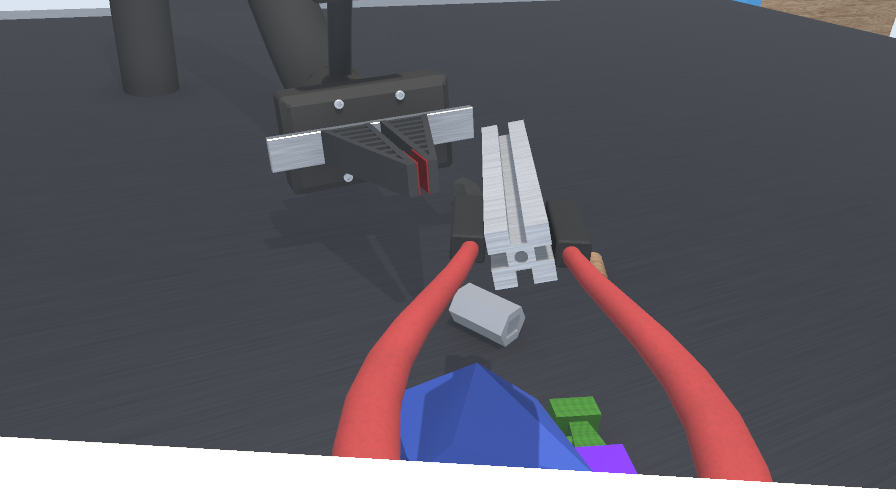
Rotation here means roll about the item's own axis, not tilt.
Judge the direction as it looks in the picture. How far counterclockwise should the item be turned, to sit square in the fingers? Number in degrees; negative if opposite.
-14.1
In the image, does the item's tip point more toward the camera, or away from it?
Away
